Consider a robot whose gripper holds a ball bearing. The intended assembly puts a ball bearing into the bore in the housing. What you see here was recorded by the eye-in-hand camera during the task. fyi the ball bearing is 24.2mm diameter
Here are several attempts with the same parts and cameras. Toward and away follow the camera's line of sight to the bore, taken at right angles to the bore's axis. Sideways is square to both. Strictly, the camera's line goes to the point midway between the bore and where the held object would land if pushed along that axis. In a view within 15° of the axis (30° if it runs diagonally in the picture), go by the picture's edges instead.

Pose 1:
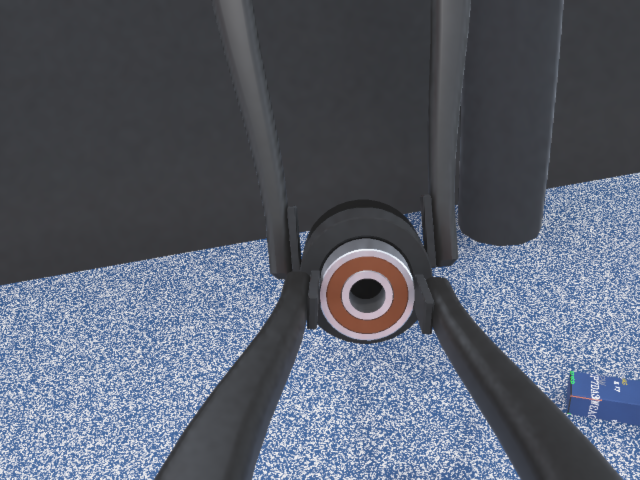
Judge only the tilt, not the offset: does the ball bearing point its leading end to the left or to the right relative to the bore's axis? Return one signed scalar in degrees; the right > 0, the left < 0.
0
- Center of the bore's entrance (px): (365,282)
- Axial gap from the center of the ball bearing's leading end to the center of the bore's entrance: 0.5 mm

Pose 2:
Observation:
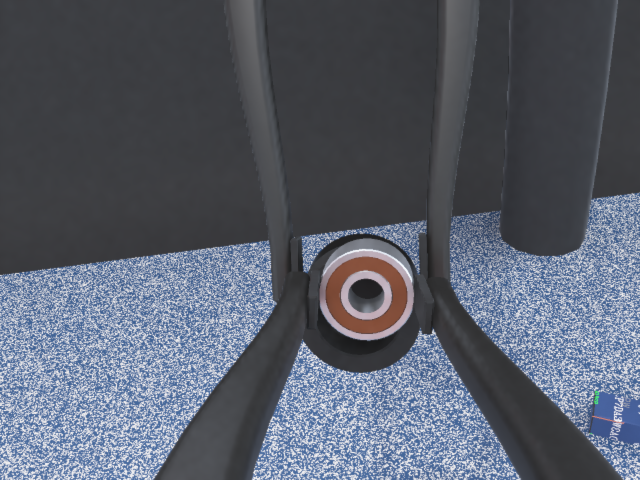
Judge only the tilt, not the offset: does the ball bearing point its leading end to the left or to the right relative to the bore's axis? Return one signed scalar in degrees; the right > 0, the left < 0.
-2
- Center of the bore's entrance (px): (357,316)
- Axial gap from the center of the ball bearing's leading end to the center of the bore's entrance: 7.7 mm

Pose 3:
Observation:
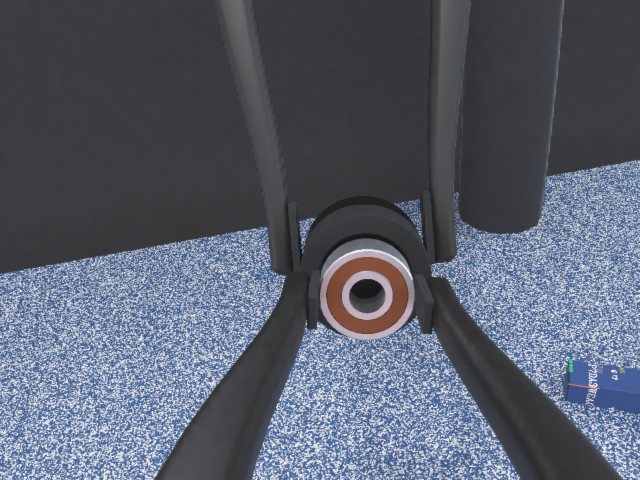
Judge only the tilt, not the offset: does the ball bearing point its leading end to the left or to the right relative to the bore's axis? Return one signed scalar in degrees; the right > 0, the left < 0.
0
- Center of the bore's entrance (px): (365,278)
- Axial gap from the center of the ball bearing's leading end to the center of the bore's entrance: 3.0 mm

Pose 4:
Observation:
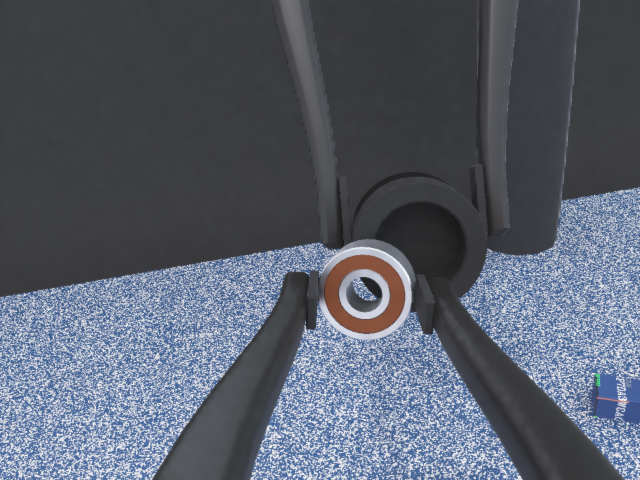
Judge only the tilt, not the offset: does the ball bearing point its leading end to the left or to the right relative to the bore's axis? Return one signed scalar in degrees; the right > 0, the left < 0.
11
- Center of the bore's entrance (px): (420,248)
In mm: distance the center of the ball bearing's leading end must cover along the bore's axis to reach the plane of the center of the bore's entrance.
Can't tell exactly from nearly end-on: roughly 0 to 6 mm. A look from the side would help.

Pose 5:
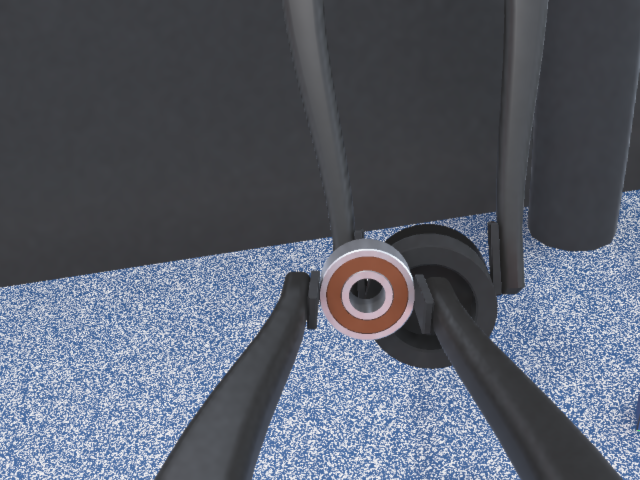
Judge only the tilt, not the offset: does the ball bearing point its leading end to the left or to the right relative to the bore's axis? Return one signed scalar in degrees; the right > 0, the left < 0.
-6
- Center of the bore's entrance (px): (429,309)
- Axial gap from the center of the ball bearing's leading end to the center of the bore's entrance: 3.1 mm

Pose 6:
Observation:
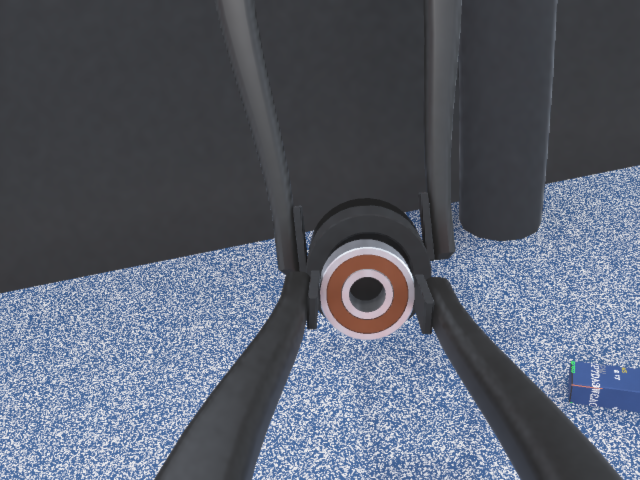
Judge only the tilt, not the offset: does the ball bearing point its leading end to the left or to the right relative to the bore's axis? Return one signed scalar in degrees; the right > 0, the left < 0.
-1
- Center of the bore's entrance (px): (368,275)
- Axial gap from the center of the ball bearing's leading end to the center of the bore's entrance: 11.8 mm

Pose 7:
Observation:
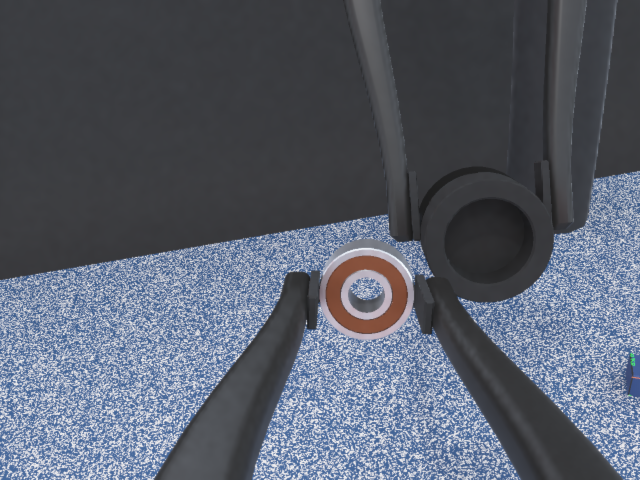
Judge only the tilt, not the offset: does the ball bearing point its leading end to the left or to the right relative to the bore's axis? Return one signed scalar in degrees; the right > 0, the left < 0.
2
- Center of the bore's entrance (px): (489,242)
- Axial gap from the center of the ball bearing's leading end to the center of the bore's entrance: 12.2 mm

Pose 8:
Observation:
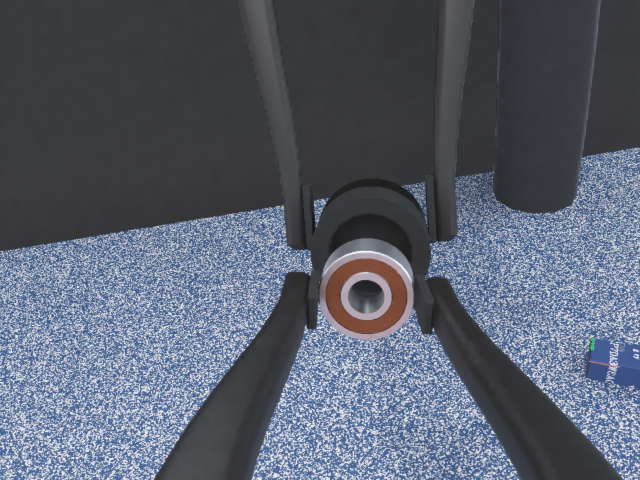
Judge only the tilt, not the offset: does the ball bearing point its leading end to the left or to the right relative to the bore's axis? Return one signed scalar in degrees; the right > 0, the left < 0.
0
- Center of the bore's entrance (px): (370,254)
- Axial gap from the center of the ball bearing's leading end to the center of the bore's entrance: 21.5 mm
